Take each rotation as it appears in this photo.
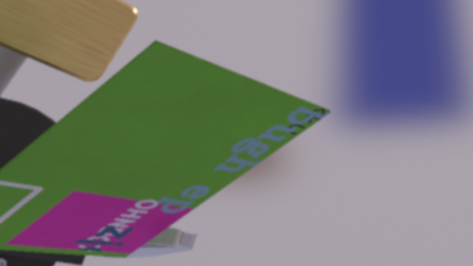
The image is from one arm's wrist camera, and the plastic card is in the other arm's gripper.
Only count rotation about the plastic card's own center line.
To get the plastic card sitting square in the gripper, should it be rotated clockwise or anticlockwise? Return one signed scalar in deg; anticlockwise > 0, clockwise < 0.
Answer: -5.3
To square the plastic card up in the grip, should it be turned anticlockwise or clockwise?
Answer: clockwise
